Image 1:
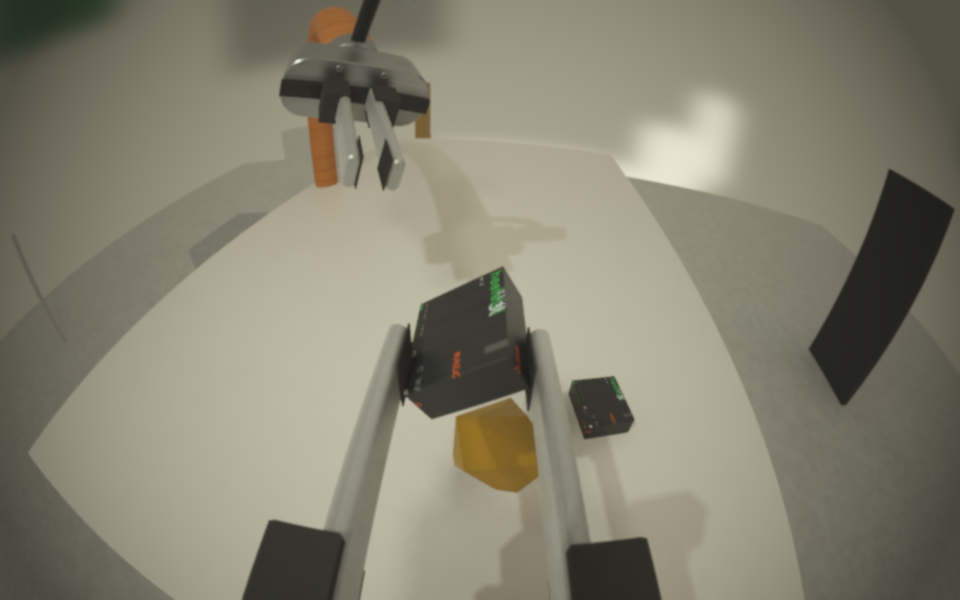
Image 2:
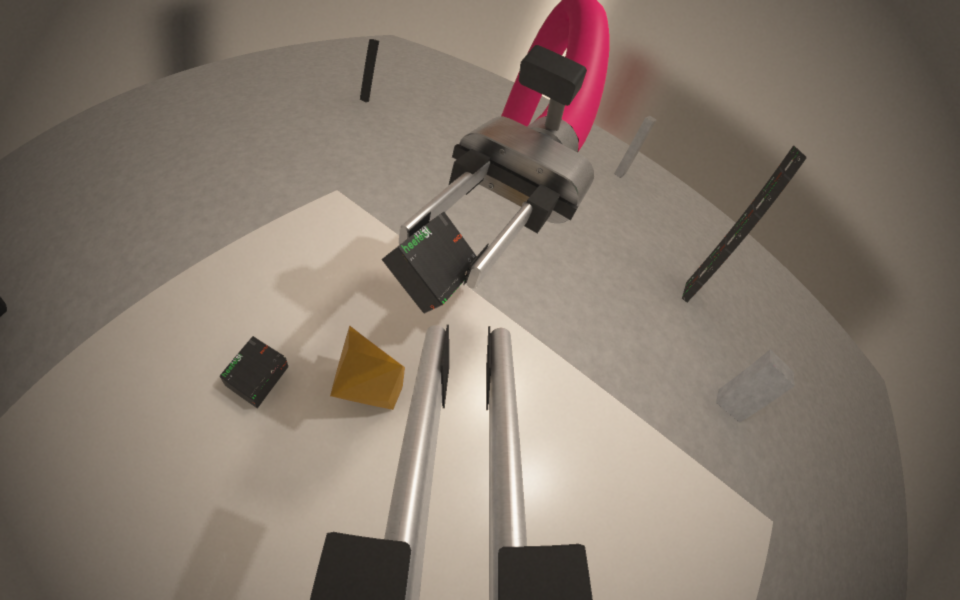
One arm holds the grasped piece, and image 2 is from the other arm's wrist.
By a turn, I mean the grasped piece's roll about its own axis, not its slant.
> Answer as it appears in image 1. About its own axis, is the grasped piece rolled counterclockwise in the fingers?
yes

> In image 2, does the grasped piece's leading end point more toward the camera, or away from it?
toward

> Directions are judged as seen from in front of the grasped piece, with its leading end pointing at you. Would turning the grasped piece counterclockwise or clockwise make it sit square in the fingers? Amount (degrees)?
counterclockwise, 31.2°

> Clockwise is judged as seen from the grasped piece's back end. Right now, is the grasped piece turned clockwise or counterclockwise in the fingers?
counterclockwise

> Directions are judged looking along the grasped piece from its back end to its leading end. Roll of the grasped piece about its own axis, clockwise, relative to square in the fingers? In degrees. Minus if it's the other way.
-31.2
